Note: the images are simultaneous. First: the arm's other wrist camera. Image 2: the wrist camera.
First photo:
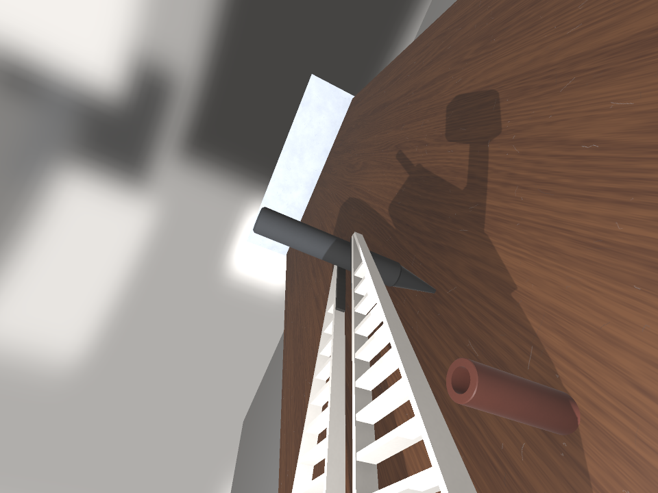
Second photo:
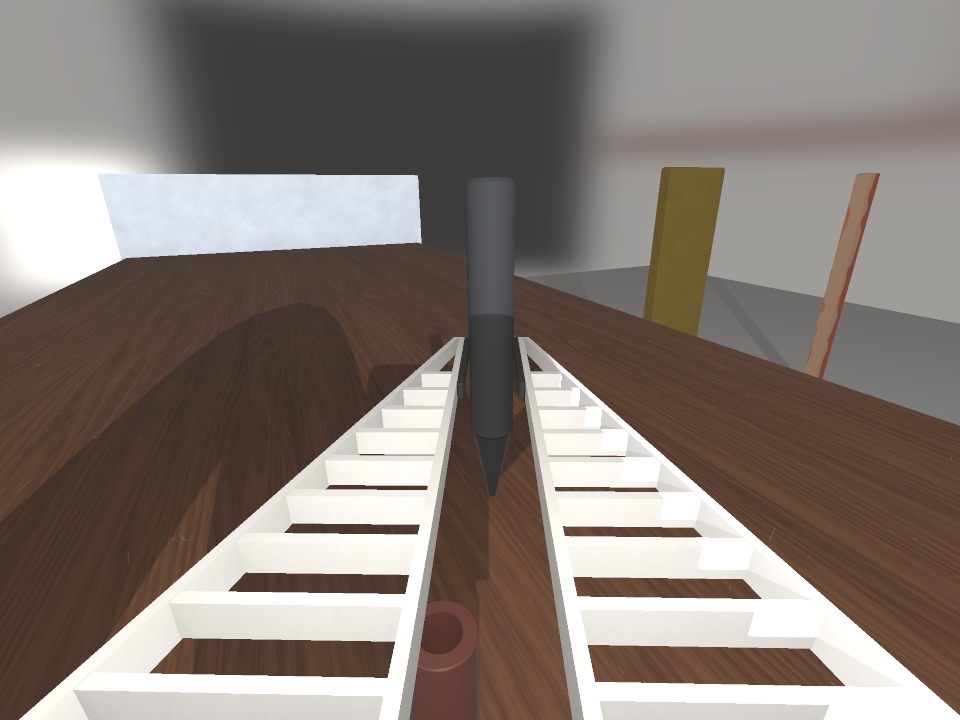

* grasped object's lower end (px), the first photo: (434, 291)
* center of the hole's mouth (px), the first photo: (460, 379)
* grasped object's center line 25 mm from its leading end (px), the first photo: (392, 273)
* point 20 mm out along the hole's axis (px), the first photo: (423, 367)
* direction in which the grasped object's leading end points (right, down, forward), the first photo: [0.91, 0.37, 0.19]
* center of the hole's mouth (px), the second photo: (440, 632)
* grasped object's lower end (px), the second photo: (492, 494)
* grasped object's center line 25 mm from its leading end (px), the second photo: (491, 425)
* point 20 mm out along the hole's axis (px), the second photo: (436, 573)
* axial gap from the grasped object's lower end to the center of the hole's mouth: 15.6 mm
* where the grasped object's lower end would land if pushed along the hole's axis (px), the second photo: (492, 533)
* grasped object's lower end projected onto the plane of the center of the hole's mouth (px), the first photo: (459, 301)
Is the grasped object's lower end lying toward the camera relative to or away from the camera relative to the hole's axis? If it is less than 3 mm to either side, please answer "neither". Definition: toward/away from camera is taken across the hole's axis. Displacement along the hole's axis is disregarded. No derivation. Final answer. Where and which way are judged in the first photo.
away
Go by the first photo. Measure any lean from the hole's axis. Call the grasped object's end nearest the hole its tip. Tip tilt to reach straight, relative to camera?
2° away from the camera.
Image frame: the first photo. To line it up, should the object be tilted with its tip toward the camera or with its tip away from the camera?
Tilt it 2° with its tip away from the camera.
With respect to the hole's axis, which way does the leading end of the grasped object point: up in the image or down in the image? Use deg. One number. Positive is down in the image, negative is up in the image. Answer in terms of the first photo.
1
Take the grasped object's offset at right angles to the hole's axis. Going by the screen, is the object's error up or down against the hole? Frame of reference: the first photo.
The error is up on the screen.
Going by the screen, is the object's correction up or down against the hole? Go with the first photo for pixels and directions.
The correction is down on the screen.
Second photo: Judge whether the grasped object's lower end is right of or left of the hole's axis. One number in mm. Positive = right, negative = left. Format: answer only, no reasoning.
15.9
